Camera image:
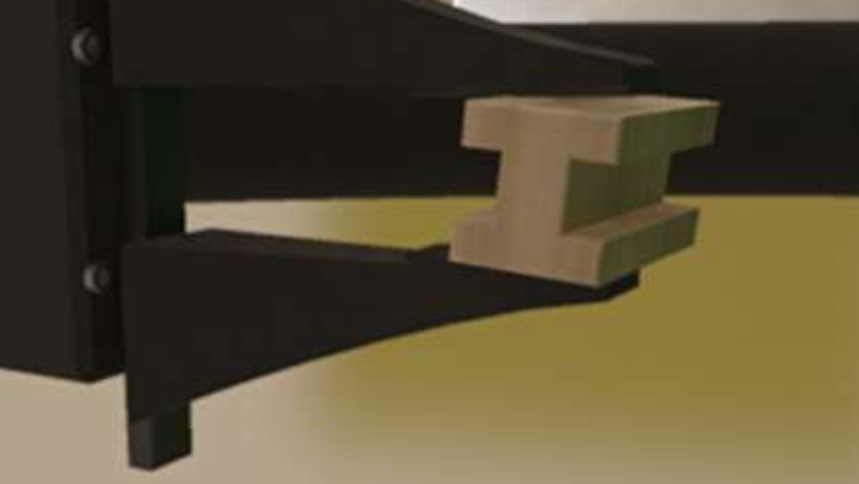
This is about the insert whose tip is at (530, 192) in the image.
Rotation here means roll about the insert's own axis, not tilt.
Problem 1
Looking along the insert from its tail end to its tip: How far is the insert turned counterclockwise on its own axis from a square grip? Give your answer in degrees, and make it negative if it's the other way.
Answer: 5
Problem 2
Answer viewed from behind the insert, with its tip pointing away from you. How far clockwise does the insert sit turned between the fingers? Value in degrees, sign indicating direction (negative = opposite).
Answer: -5
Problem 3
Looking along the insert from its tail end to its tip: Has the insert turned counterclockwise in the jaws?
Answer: yes
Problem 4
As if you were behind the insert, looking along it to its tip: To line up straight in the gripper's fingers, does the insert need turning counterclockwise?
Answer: no
